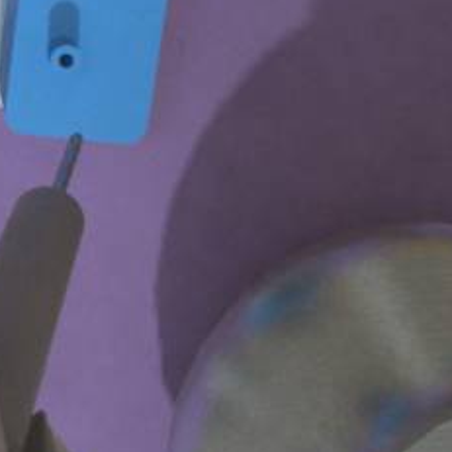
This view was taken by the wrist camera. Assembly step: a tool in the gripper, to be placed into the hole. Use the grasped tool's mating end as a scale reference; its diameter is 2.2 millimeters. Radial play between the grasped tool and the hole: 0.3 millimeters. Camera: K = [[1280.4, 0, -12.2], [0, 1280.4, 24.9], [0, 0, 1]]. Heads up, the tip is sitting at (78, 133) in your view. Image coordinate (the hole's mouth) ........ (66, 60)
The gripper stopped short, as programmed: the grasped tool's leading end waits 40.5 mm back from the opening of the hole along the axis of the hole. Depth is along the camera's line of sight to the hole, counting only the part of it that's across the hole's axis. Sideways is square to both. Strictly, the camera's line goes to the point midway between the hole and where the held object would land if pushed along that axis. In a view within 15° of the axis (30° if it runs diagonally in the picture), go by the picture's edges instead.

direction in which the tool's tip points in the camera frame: [0.18, -0.24, 0.95]
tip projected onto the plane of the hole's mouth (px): (53, 68)

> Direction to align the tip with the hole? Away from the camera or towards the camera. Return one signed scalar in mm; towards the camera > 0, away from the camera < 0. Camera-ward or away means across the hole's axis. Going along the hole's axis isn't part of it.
+0.5

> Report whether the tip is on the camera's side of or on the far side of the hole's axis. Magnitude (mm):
far side, 0.5 mm

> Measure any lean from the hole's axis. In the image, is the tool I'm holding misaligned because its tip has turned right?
Yes
